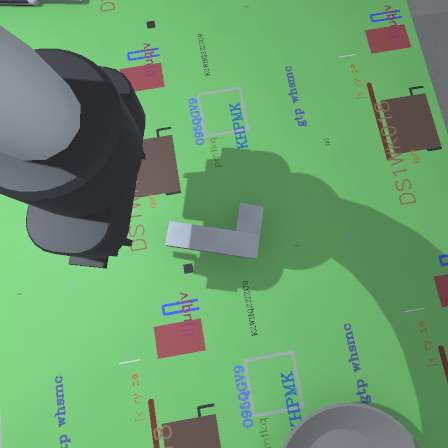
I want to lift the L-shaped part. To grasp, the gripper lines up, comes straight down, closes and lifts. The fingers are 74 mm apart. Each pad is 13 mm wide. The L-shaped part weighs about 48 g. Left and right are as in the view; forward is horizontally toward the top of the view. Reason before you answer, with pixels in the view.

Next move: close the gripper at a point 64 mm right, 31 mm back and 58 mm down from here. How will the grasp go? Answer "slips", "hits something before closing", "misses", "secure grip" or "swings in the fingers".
Open fingertips: (203, 275) and (211, 206)
Their height above the table: 8 mm
Way in: clear.
The fingers overlap it by 9 mm from their tips.
Width at the pads: 24 mm
Once gripped, the pads press on it head-on.
Weight: about 48 g
Center of mass: (221, 235), 16 mm horizontally from the middle of where it's gripped
The pads can hold that.
Answer: secure grip
